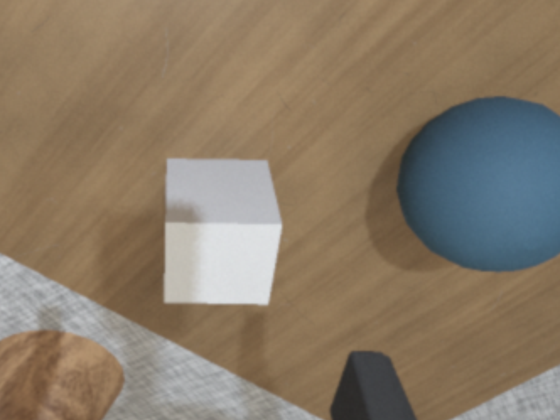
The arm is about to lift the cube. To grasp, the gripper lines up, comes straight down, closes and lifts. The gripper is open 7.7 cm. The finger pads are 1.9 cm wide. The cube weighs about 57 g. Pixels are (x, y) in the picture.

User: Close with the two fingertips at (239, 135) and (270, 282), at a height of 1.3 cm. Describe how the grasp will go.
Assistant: It's held firmly, and lifts cleanly.
